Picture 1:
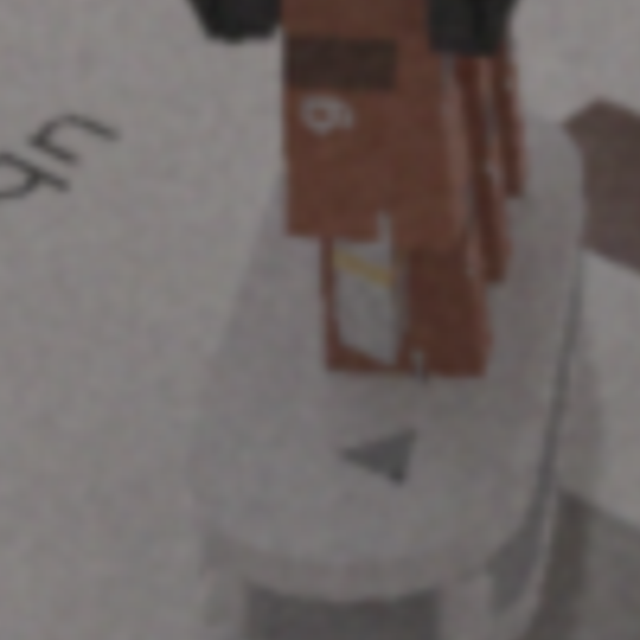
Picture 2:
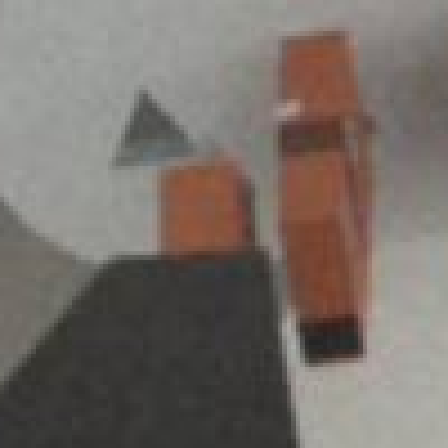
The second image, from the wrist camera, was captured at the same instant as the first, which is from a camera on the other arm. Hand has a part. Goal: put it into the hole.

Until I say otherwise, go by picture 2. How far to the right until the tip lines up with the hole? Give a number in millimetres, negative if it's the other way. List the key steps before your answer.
Tip at [210, 169], hole at [153, 138]
Gap along the axis ≈ 8.3 mm
Pushed straight in, it lands at [217, 122]
Its miss has a component of 60.8 px to the right
Scale that way ≈ 12.15 px/mm
Offset = 60.8 / 12.15 = 5.0 mm
So: -5.0
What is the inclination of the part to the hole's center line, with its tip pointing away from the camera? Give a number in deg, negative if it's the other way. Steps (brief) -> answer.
Tip at [210, 169]
10 mm back along its center line: [211, 234]
If it were straight, that would be at [202, 232]
The difference has a component of 1.4 px further from the camera
At about 11.6 px/mm, that's 1.4 / 11.6 = 0.1 mm
Its rear end leans asin(0.1 / 10) = 1° that way, so its tip points nearer to the camera
So: -1
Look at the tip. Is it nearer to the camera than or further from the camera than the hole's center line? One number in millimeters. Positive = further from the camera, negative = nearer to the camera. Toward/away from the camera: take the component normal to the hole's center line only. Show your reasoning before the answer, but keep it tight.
Picture 2: tip at [210, 169], hole at [153, 138]
Picture 1: tip at [380, 344], hole at [384, 455]
Let g be the gap along the axis, d the offset away from picture 2's camera, and s the offset to the right in picture 2
s ≈ 5.0 mm
In picture 2 it looks 1.7 mm out along the axis: 0.46 g + 0.88 d - 0.03 s = 1.7
In picture 1 it looks 9.9 mm out along the axis: 0.78 g - 0.32 d + 0.54 s = 9.9
Solving: g = 8.3 mm, d = -2.2 mm
So: -2.2
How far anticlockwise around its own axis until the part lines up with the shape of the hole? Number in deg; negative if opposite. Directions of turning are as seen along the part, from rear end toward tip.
2
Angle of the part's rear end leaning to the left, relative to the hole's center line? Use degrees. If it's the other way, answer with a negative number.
-4
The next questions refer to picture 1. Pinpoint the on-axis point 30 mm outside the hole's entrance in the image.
[356, 172]
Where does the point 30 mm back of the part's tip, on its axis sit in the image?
[367, 41]
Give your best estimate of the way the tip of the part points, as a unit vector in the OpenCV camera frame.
[0.05, 0.82, 0.56]
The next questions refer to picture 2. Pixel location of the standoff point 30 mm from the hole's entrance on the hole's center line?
[116, 333]
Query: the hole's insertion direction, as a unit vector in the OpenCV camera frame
[-0.08, -0.38, 0.92]
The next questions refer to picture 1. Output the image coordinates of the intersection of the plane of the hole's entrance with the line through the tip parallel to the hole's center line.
[387, 417]
